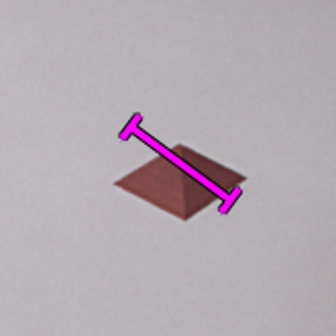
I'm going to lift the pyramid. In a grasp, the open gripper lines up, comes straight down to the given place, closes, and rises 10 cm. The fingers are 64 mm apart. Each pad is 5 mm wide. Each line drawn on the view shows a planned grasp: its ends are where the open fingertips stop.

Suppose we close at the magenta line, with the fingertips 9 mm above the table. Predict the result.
It slips out of the fingers as they lift.
